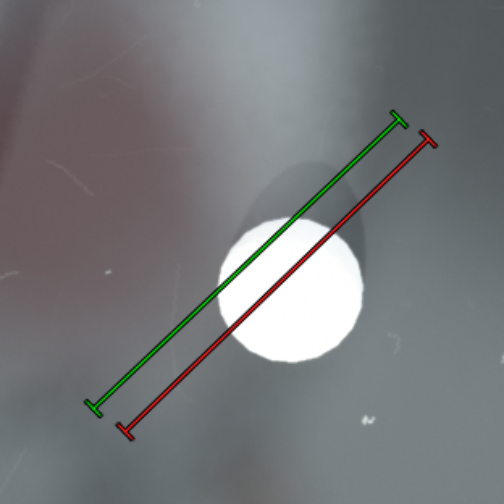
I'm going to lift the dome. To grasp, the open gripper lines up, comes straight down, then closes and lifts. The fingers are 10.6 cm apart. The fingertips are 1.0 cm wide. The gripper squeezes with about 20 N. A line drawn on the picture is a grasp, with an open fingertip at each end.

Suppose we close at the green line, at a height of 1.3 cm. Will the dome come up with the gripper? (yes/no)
no
